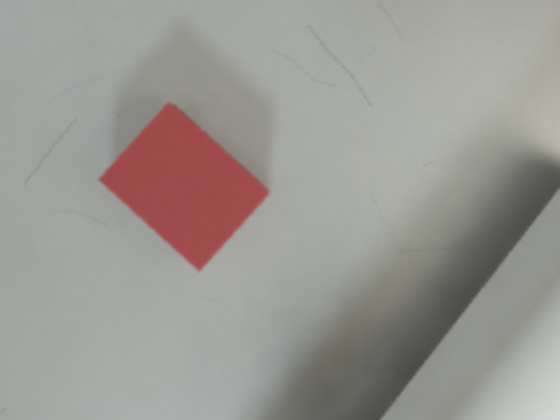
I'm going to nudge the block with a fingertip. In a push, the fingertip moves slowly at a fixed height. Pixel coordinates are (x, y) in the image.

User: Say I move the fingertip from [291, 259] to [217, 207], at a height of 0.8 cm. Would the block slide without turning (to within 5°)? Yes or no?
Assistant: Yes
